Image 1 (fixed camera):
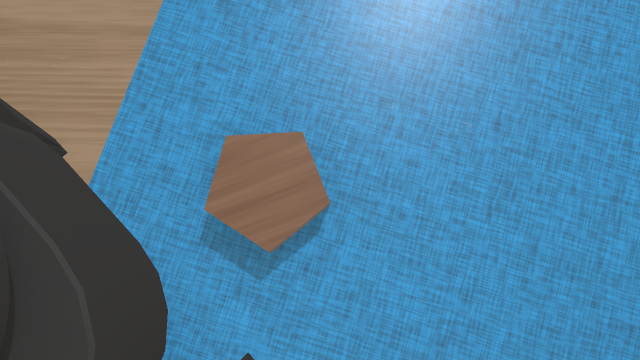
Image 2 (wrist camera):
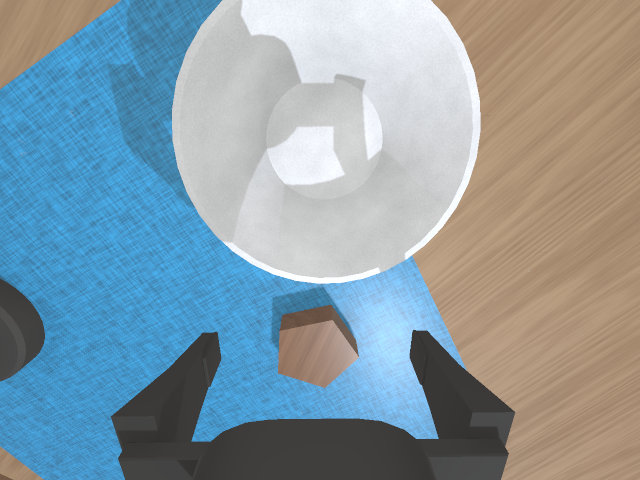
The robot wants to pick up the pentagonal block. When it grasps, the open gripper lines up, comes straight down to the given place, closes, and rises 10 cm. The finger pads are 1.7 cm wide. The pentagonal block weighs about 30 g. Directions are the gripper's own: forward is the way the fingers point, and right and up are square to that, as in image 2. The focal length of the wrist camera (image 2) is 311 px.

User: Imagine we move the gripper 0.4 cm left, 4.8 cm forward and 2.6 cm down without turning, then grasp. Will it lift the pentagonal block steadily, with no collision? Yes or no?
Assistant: No

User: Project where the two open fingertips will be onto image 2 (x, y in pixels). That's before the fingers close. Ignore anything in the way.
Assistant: (239, 328) and (381, 327)

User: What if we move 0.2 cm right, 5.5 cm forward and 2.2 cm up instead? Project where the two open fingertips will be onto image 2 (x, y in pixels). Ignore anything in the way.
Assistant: (243, 261) and (392, 260)

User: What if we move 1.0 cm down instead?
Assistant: (222, 360) and (408, 358)
